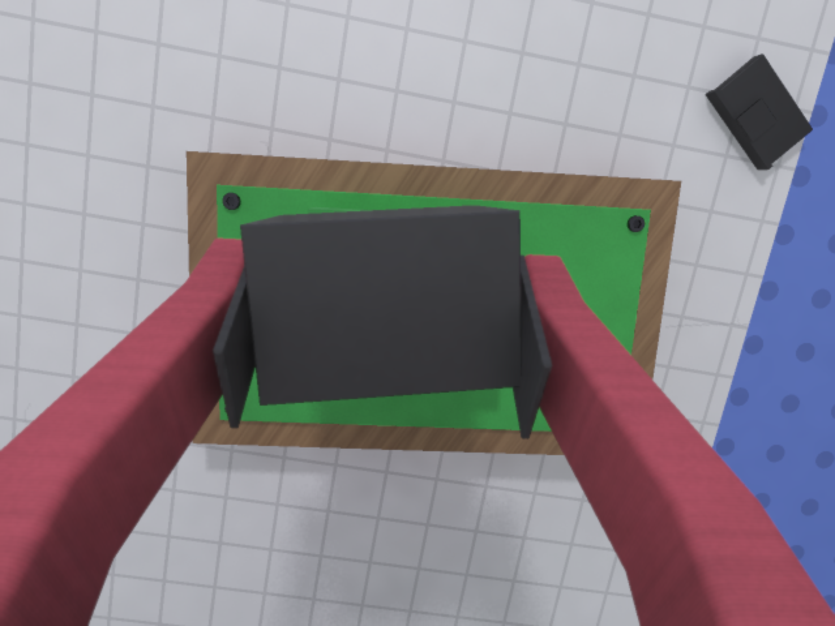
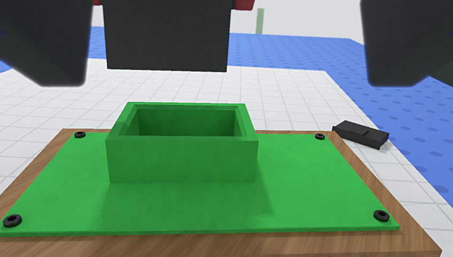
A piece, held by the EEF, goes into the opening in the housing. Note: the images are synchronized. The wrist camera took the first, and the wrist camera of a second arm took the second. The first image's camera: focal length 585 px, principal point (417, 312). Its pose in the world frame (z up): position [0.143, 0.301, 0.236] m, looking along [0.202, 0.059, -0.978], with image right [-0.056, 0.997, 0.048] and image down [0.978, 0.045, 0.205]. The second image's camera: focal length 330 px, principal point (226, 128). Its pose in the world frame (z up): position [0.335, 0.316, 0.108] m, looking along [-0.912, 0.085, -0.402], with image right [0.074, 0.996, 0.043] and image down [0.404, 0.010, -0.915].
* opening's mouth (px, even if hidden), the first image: (408, 291)
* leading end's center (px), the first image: (382, 274)
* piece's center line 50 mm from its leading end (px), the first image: (387, 307)
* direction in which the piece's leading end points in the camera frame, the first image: [-0.08, -0.20, 0.98]
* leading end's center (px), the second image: (168, 62)
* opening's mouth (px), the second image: (185, 118)
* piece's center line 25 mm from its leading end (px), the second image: (168, 10)
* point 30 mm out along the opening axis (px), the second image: (185, 60)
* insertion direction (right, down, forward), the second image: [-0.04, 0.91, 0.40]
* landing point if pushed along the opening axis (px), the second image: (169, 112)
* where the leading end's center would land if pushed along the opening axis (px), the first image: (383, 262)
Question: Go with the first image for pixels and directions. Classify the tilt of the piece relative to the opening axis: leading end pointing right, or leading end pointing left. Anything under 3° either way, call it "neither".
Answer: neither
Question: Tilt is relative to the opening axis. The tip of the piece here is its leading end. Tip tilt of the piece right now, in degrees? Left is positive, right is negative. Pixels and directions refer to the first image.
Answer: +2°
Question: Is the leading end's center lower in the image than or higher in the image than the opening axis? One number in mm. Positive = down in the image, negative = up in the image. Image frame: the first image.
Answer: -9.6
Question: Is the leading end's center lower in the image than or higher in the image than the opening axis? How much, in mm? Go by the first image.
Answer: higher, 9.6 mm
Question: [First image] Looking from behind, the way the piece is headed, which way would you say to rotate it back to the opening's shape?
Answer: Clockwise.
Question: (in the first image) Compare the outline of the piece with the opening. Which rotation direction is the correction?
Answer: Clockwise
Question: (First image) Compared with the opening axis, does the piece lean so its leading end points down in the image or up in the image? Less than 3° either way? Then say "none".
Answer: none
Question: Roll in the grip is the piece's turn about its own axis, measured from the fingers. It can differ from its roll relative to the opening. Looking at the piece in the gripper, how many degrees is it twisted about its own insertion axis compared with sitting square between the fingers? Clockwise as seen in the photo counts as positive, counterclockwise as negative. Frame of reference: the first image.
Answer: -6°
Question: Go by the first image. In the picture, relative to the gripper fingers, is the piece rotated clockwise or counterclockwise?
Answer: It's rotated counterclockwise.
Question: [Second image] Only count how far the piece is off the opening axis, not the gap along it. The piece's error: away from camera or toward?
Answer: Away from the camera.
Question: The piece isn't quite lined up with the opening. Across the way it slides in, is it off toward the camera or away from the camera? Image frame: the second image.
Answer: away
